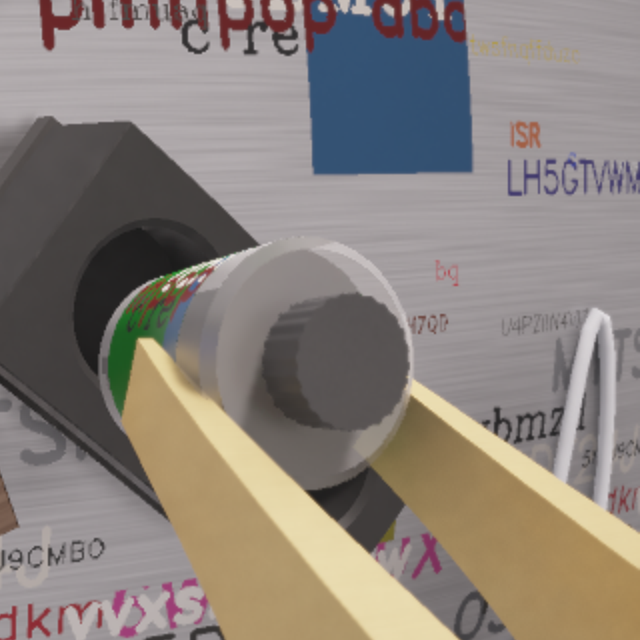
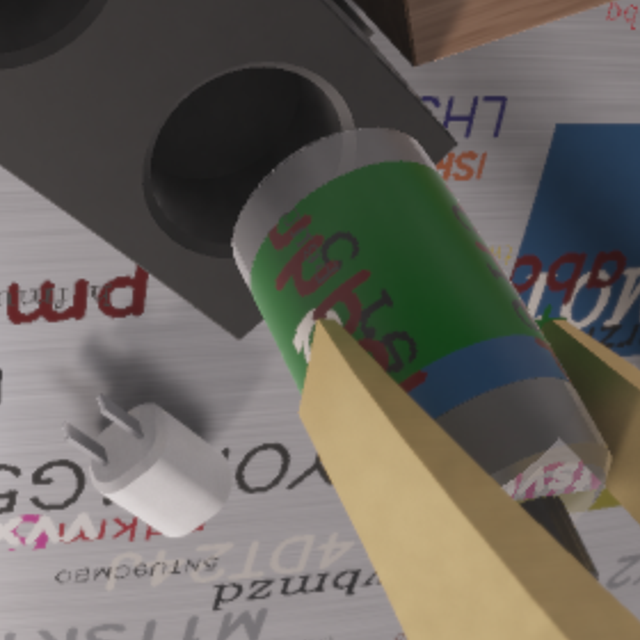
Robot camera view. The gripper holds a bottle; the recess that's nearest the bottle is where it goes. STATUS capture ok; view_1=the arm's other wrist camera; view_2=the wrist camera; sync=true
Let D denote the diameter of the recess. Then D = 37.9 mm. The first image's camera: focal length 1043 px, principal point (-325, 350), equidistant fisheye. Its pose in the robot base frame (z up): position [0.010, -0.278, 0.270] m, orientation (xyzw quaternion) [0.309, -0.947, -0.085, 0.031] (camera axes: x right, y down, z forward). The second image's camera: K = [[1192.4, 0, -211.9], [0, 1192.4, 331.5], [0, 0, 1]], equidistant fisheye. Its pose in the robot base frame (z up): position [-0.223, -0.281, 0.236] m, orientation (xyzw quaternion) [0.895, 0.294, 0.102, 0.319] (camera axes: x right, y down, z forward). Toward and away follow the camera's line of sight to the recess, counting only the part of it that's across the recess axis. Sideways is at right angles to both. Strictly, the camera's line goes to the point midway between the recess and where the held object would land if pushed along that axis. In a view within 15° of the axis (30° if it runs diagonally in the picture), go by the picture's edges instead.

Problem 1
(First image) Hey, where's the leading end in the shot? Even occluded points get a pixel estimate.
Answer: (181, 366)
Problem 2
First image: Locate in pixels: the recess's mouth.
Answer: (153, 312)
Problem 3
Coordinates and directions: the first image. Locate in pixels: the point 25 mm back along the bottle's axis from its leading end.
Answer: (225, 365)
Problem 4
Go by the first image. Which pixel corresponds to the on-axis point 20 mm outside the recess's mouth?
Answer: (195, 327)
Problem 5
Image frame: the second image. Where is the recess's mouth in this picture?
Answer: (251, 164)
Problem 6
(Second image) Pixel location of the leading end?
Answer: (327, 203)
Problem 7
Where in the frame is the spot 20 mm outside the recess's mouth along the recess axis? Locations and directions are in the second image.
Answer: (287, 227)
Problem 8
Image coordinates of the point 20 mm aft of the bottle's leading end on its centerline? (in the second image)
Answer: (381, 294)
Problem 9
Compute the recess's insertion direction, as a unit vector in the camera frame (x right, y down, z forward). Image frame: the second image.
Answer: [0.01, -0.63, 0.78]
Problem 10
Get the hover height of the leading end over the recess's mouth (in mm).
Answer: 23.5
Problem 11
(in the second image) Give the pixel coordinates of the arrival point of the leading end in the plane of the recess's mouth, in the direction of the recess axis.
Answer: (282, 131)
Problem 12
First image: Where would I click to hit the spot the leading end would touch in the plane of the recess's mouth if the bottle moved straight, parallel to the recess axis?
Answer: (133, 345)
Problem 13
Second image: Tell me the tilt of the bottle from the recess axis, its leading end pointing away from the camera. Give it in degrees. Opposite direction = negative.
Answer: -15
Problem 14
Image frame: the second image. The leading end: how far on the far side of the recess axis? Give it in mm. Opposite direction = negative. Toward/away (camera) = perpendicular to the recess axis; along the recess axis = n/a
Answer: -2.8
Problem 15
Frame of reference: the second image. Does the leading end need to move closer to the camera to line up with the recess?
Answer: no
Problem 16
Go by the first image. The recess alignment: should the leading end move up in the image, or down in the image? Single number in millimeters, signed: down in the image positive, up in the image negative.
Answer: -8.3
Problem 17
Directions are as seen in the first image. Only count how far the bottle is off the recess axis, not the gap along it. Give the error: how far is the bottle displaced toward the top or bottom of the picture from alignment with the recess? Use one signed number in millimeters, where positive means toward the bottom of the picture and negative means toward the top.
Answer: +8.3 mm
